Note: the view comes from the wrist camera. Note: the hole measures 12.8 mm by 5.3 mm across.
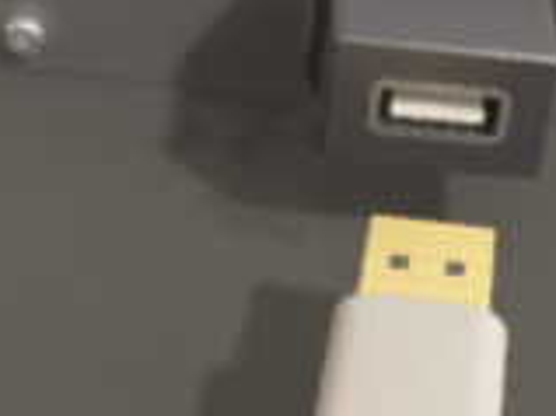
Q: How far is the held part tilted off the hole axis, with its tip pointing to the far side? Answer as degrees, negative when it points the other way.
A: 1
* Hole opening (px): (438, 111)
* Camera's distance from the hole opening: 17.4 cm
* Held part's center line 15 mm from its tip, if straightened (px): (438, 367)
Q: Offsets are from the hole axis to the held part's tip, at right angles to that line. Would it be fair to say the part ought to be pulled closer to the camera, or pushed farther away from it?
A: pulled
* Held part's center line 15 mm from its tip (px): (415, 364)
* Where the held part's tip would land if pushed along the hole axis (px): (427, 145)
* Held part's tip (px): (432, 238)
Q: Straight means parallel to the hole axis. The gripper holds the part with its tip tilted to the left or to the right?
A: The tip is tilted to the right.
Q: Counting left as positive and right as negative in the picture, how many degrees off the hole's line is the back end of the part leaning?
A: 8°
